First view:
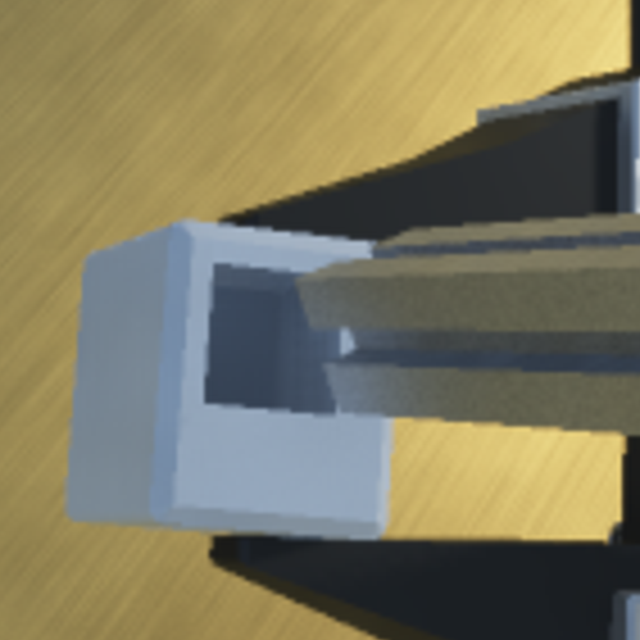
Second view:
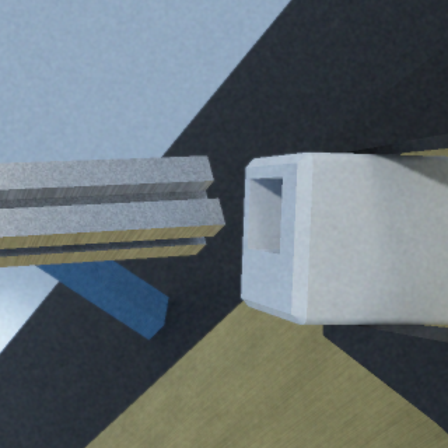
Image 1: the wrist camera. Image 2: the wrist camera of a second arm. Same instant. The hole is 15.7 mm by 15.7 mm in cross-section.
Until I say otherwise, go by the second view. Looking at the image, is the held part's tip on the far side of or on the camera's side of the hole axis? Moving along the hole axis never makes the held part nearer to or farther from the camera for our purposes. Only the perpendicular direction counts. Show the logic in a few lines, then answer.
The second view: tip at (201, 206), hole at (264, 214)
The first view: tip at (376, 320), hole at (274, 339)
Let g be the gap along the axis, d the offset away from the second view's camera, and s the offset downward in the second view
s ≈ -1.4 mm
In the second view it looks 12.2 mm out along the axis: 0.91 g + 0.42 d = 12.2
In the first view it looks 10.9 mm out along the axis: 0.36 g - 0.9 d - 0.24 s = 10.9
Solving: g = 15.9 mm, d = -5.4 mm
Final answer: camera's side

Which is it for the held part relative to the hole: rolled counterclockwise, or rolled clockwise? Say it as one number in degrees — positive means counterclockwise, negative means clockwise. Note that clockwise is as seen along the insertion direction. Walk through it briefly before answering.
Across its tip, its midline runs from (193, 174) to (209, 240)
Matched to the hole, that would run from (200, 169) to (202, 243)
So it's rolled about 27° counterclockwise
Final answer: 27

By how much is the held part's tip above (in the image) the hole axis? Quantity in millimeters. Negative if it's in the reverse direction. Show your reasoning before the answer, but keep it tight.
Tip at (201, 206), hole at (264, 214)
Gap along the axis ≈ 15.9 mm
Pushed straight in, it lands at (275, 208)
Its miss has a component of 6.9 px up in the image
Scale that way ≈ 4.78 px/mm
Offset = 6.9 / 4.78 = 1.4 mm
Final answer: 1.4

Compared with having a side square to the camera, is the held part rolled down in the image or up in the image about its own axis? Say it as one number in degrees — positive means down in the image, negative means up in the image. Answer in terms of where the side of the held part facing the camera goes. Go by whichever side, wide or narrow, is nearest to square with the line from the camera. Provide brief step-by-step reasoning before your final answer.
Across its tip, its midline runs from (193, 174) to (209, 240)
Square to the camera, that would run from (199, 169) to (203, 243)
So it's rolled about 25° up in the image
Final answer: -25

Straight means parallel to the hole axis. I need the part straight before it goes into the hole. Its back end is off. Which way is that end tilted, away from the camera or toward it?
Toward the camera.

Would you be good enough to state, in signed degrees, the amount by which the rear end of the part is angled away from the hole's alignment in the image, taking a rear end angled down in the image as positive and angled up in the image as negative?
+4°

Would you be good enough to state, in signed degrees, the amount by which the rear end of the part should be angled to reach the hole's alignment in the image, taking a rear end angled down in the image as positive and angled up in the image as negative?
-4°
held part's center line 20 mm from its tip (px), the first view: (472, 320)
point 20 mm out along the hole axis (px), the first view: (343, 326)
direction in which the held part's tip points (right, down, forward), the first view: [-0.38, -0.01, 0.92]
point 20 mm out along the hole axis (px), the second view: (173, 212)
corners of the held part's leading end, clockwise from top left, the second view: (207, 155), (225, 224), (195, 254), (180, 190)
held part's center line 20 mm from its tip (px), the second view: (107, 211)
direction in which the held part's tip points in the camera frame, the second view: [0.98, -0.06, 0.21]
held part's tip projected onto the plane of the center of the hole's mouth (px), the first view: (320, 331)
